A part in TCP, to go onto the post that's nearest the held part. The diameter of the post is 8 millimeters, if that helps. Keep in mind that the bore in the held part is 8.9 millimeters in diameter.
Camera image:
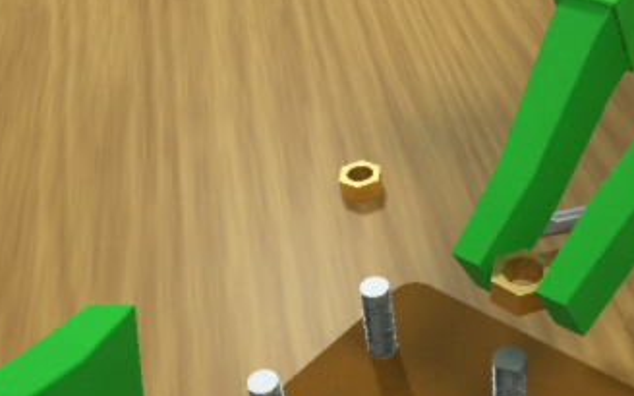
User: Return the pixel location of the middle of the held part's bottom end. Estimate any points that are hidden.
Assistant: (520, 293)
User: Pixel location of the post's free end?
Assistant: (509, 357)
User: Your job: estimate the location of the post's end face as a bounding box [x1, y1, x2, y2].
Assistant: [492, 345, 526, 369]
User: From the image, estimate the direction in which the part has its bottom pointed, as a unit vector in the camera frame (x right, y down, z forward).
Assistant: [0.05, 0.68, 0.73]
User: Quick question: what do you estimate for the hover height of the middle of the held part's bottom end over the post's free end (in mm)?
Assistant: 16.5
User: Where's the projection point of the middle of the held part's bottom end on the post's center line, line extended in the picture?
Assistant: (509, 305)
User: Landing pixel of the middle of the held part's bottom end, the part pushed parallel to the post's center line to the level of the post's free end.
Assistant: (520, 345)
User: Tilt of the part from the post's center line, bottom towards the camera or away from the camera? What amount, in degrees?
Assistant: 2° away
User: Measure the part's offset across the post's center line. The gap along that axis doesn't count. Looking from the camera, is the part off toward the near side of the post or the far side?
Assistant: Far side
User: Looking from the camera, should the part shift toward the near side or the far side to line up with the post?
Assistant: Near side
